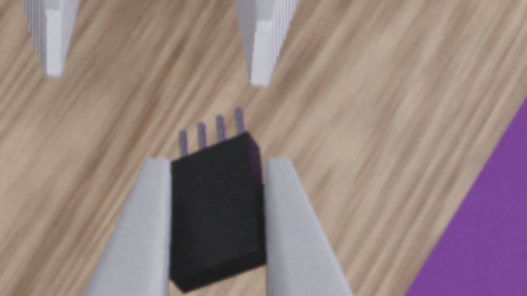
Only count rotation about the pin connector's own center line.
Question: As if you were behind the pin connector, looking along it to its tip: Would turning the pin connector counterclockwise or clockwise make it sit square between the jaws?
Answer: clockwise
